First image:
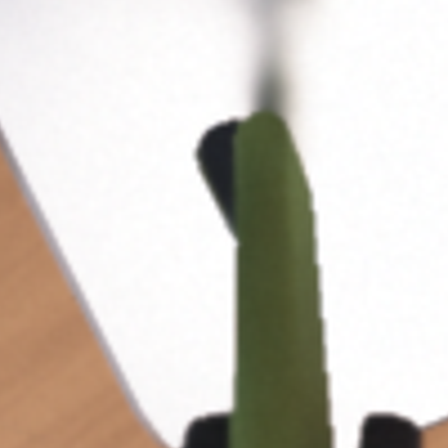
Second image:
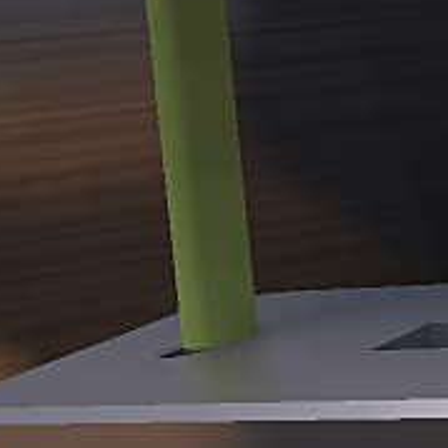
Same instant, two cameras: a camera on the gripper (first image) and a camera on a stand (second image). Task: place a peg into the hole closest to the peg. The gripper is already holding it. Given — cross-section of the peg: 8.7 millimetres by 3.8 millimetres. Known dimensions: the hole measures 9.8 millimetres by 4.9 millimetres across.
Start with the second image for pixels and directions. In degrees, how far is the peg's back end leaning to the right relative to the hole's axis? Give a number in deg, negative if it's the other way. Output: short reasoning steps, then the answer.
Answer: Tip at [220, 338]
30 mm back along its center line: [188, 24]
If it were straight, that would be at [164, 26]
The difference has a component of 23.7 px to the right
At about 10.94 px/mm, that's 23.7 / 10.94 = 2.2 mm
Its back end leans asin(2.2 / 30) = 4° that way, so its tip points to the left
=> 4

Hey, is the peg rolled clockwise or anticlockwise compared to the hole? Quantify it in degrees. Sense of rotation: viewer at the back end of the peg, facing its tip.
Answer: Clockwise, 3°

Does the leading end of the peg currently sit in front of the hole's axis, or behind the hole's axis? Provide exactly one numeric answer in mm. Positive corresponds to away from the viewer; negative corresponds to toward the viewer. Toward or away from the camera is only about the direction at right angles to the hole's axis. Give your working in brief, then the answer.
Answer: The second image: tip at [220, 338], hole at [198, 343]
The first image: tip at [276, 168], hole at [248, 185]
Let g be the gap along the axis, d the offset away from the second image's camera, and s the offset to the right in the second image
s ≈ 2.2 mm
In the second image it looks 0.2 mm out along the axis: 0.98 g + 0.18 d = 0.2
In the first image it looks 1.7 mm across the axis (right is positive): -0.96 d + 0.3 s = 1.7
Solving: g = 0.4 mm, d = -1.1 mm
=> -1.1

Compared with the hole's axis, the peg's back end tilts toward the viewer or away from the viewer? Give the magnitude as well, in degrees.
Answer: Toward, 2°

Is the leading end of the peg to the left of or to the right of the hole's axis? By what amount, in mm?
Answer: Right, 2.2 mm

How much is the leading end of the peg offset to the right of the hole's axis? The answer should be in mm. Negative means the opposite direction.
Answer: 2.2
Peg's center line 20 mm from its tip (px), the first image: [280, 284]
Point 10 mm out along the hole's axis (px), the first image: [238, 248]
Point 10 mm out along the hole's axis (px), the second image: [179, 242]
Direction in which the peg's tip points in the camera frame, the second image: [0.07, 0.98, 0.19]
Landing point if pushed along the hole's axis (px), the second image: [221, 341]
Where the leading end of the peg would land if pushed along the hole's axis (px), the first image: [276, 165]

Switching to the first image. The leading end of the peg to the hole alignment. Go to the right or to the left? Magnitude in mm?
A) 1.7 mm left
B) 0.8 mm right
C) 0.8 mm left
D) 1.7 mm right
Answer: A

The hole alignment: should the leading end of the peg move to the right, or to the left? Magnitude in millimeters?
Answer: Left, 1.7 mm
